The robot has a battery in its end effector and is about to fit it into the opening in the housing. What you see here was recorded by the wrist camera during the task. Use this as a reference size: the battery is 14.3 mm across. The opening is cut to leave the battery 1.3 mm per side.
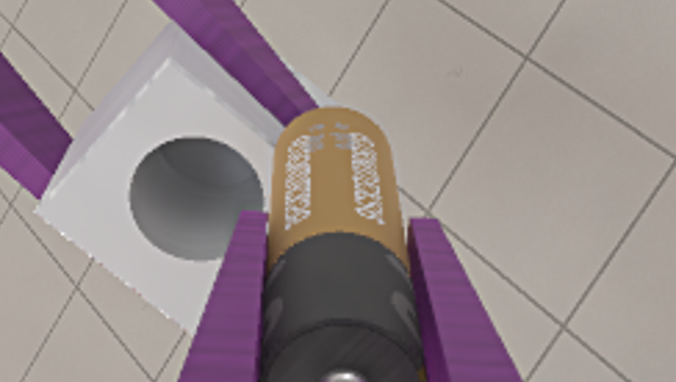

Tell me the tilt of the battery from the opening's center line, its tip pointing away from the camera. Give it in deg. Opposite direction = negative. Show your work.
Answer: If it were straight, the battery would be seen about 23° from end-on
It's seen about 23° from end-on
Its tail end leans 23 - 23 = 0°
Answer: 0
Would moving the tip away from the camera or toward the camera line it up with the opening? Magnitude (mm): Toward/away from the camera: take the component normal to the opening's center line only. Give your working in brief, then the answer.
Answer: Tip at [332, 160], opening at [196, 199]
Gap along the axis ≈ 0.6 mm
Pushed straight in, it lands at [332, 159]
Its miss has a component of 61.4 px toward the camera
Scale that way ≈ 7.52 px/mm
Offset = 61.4 / 7.52 = 8.2 mm
Answer: Away, 8.2 mm
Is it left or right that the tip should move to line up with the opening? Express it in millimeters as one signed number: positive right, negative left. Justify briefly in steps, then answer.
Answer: Tip at [332, 160], opening at [196, 199]
Gap along the axis ≈ 0.6 mm
Pushed straight in, it lands at [332, 159]
Its miss has a component of 128.5 px right
Scale that way ≈ 8.19 px/mm
Offset = 128.5 / 8.19 = 15.7 mm
Answer: -15.7
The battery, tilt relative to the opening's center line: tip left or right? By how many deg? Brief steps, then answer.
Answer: Tip at [332, 160]
30 mm back along its center line: [337, 279]
If it were straight, that would be at [329, 278]
The difference has a component of 8.3 px right
At about 10.23 px/mm, that's 8.3 / 10.23 = 0.8 mm
Its tail end leans asin(0.8 / 30) = 2° that way, so its tip points left
Answer: Left, 2 degrees
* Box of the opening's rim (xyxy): [129, 136, 264, 261]
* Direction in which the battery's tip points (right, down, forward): [0.07, -0.31, 0.95]
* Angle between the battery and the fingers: 0 degrees
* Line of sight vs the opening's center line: 25 degrees
